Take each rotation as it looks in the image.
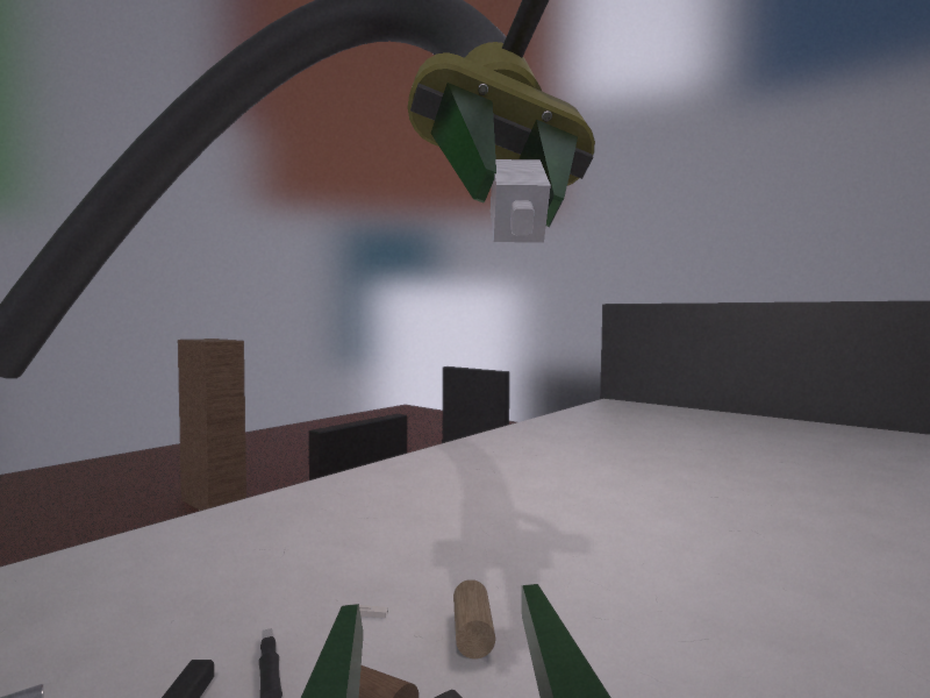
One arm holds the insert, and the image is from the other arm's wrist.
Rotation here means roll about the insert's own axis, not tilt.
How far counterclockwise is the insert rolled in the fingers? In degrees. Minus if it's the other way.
20
